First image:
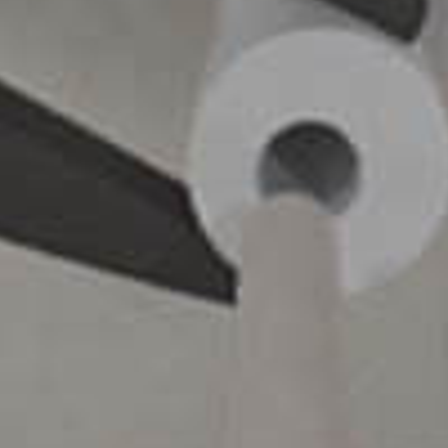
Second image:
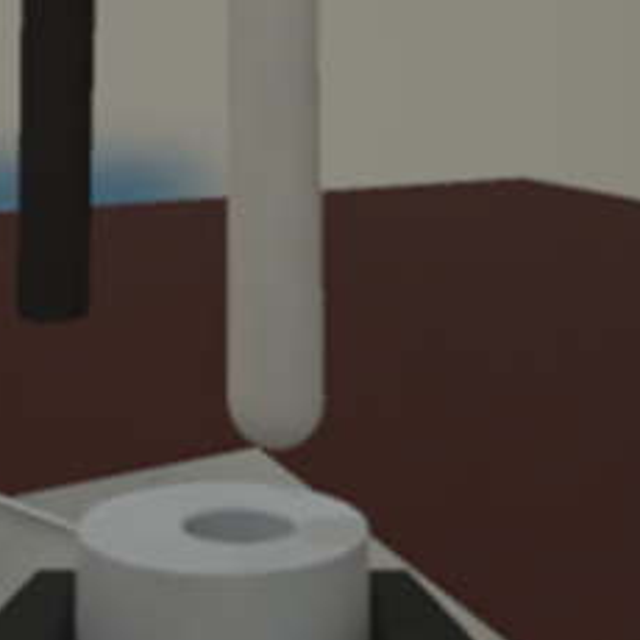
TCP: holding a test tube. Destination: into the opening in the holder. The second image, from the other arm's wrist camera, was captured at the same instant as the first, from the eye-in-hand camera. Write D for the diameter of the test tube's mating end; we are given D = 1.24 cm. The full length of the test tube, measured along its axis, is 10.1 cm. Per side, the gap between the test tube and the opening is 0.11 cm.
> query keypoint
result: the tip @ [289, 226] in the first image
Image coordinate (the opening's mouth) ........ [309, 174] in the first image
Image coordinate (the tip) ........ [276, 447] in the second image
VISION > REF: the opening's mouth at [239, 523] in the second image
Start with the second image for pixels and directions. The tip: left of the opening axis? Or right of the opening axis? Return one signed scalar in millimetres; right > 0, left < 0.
4.8
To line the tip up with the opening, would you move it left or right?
Left
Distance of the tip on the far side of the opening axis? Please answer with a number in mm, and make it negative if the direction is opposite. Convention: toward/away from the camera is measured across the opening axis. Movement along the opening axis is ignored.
-0.7
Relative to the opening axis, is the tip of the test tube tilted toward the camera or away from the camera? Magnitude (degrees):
0 degrees
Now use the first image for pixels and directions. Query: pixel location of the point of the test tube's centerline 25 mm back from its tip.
[290, 301]
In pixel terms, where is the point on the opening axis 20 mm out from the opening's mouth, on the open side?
[312, 224]
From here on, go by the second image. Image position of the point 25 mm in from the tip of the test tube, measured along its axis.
[274, 251]
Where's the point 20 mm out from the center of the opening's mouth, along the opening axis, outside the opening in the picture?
[239, 363]
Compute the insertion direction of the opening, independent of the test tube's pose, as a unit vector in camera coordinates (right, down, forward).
[0.00, 0.99, -0.13]
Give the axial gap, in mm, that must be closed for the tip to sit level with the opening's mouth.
9.6 mm
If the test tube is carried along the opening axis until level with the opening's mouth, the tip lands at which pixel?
[276, 525]
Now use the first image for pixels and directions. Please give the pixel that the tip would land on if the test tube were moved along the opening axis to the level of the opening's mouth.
[288, 202]
